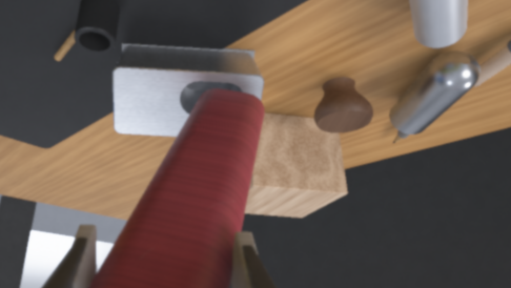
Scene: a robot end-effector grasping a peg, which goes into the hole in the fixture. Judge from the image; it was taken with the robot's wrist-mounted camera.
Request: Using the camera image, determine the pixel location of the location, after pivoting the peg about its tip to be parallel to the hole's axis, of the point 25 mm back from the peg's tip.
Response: (235, 129)

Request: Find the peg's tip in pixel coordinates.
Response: (230, 108)

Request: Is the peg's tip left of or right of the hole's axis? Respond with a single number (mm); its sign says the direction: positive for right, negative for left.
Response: 9.1

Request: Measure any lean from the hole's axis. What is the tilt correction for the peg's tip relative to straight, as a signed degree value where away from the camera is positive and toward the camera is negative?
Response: -4°

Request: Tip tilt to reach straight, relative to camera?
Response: 4° toward the camera.

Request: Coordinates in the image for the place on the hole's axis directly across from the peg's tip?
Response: (213, 108)

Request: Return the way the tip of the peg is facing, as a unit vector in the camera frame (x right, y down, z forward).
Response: [0.26, -0.44, 0.86]

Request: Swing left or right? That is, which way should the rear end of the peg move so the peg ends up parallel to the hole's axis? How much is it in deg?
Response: 14° right

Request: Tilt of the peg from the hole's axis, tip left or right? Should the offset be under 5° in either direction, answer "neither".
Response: right

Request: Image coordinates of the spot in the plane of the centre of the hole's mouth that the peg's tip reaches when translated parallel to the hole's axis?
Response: (228, 99)

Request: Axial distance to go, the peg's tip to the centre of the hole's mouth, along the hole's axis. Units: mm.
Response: 12.3 mm

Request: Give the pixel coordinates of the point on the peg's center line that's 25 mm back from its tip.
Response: (223, 128)
